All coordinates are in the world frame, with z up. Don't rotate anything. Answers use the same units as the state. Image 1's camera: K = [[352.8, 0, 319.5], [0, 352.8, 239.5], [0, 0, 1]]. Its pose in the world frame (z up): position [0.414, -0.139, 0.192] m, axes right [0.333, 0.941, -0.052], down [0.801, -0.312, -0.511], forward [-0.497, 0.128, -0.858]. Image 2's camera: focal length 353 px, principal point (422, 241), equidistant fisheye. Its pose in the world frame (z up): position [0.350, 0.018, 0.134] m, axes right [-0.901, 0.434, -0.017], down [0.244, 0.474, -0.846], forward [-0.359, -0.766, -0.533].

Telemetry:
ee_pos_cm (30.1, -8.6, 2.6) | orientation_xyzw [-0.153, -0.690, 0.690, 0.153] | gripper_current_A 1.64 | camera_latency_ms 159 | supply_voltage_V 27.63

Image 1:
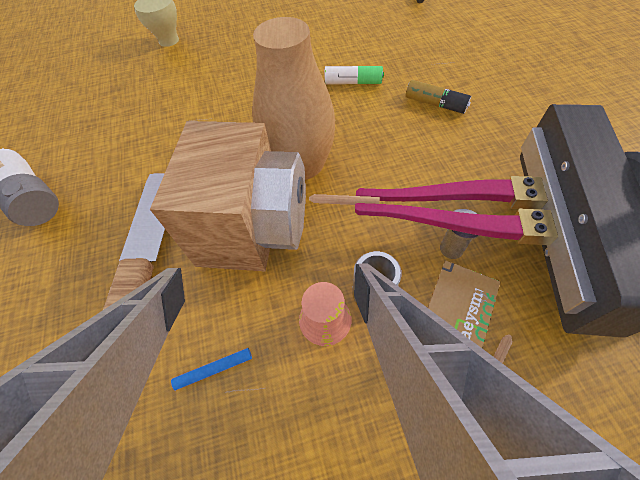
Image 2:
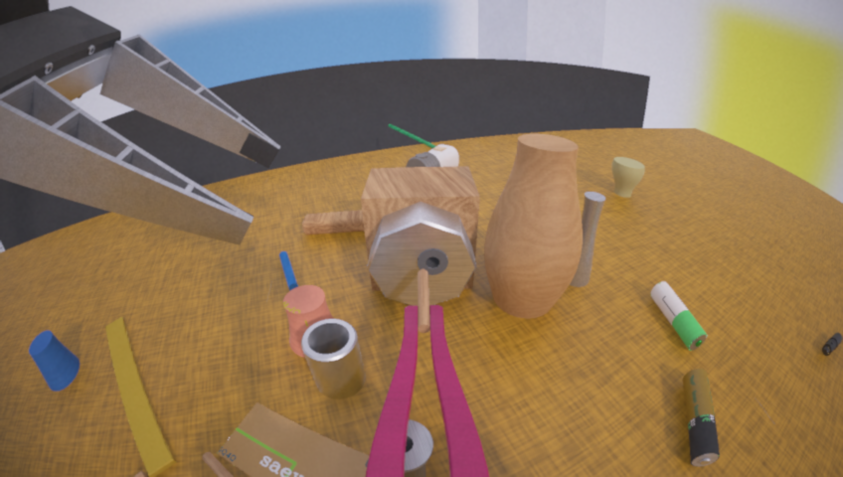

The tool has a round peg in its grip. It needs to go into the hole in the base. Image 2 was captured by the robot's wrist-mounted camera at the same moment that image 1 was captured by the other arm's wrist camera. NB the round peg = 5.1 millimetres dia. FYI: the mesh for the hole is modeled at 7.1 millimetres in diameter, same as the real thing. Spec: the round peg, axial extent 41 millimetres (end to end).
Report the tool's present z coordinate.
2.6 cm
